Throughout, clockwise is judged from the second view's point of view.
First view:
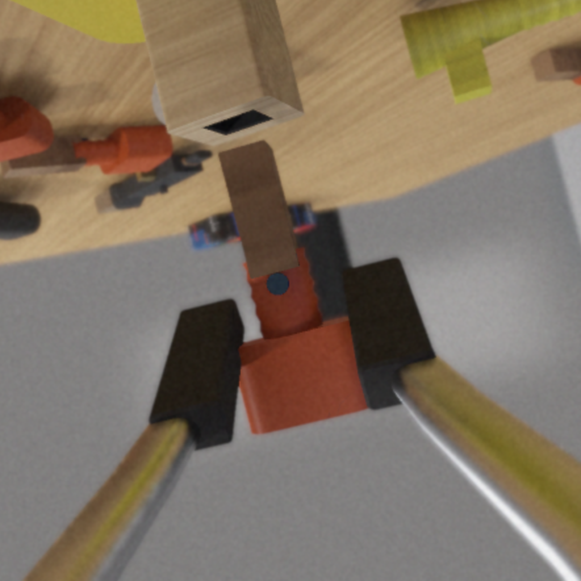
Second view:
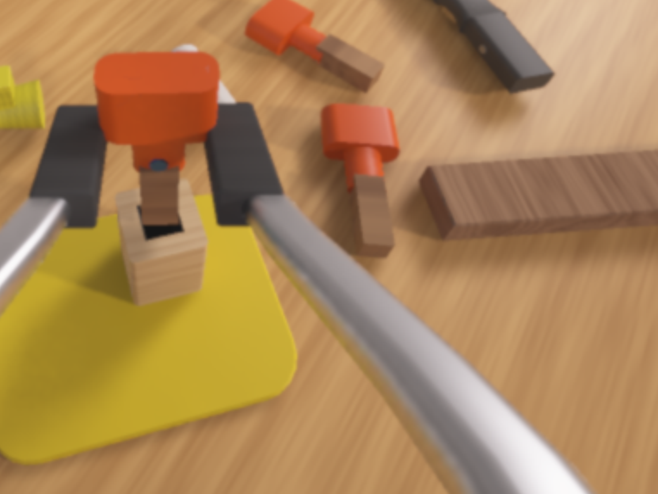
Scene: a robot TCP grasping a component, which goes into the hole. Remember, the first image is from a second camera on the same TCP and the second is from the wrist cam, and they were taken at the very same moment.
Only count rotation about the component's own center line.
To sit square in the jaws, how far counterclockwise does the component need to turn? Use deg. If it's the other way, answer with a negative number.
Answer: 0
